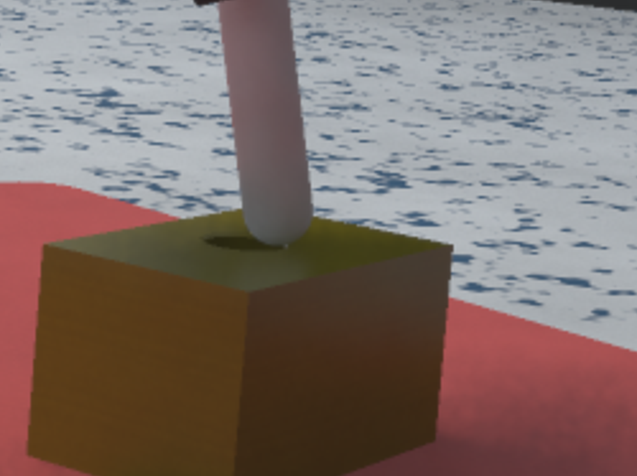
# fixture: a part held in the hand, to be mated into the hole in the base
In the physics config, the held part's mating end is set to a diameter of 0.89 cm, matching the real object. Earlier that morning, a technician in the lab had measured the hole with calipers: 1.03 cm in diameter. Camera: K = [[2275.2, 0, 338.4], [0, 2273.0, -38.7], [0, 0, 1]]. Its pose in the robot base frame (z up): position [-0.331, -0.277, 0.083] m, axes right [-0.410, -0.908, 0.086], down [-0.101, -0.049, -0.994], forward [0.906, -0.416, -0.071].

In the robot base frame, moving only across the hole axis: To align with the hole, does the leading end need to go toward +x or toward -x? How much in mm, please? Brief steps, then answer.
Move to the right ≈ -4.8 mm, along [-0.40, -0.92, 0.00]
Move away from the viewer ≈ 1.0 mm, along [0.92, -0.40, 0.00]
x: -4.8 × -0.4 + 1.0 × 0.92 = 2.8 mm
Answer: +x, 2.8 mm
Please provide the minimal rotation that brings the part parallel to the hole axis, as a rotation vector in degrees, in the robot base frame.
[12, -1, 0]
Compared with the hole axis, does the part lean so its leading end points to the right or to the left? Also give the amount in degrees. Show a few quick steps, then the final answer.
Leading end at (282, 243)
30 mm back along its center line: (254, 11)
If it were straight, that would be at (302, 8)
The difference has a component of 47.4 px to the left
At about 7.99 px/mm, that's 47.4 / 7.99 = 5.9 mm
Its tail end leans asin(5.9 / 30) = 11° that way, so its leading end points to the right
Answer: right, 11 degrees
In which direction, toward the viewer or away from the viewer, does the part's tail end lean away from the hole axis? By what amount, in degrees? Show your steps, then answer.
If it were straight, the part would be seen about 79° from end-on
It's seen about 75° from end-on
Its tail end leans 79 - 75 = 4° toward the viewer, so its leading end points away from the viewer
Answer: toward, 4 degrees
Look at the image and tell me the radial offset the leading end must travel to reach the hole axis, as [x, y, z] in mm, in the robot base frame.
[2.8, 4.0, 0.0]
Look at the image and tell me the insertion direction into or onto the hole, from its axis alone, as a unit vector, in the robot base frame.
[0.00, 0.00, -1.00]
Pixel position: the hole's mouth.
(244, 241)
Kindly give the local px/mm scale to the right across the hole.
7.9
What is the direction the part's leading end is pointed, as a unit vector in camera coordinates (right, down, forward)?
[0.11, 0.98, 0.14]
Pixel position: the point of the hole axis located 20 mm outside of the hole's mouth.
(257, 85)
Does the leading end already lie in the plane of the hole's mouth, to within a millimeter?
yes
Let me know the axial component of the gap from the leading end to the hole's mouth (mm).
0.3 mm
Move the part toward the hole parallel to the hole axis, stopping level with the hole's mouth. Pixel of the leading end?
(281, 246)
